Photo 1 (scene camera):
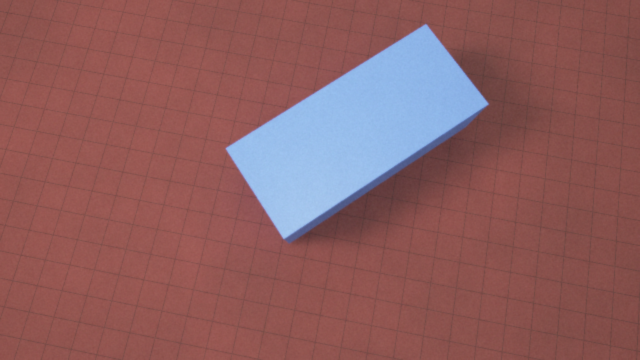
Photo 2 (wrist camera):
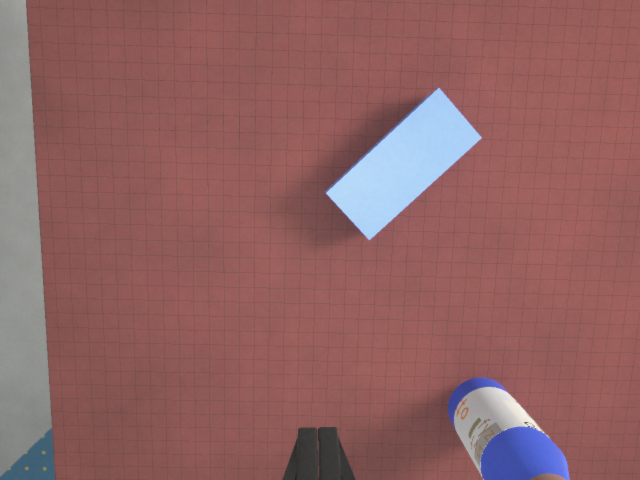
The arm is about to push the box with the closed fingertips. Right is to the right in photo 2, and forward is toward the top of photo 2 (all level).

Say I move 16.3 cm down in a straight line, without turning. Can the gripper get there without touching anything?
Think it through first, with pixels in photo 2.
Path of the gripper's tip: (318, 446) to (315, 297)
Height above the table: 18.2 cm to 2.0 cm
Nothing is in the way.
Answer: Yes
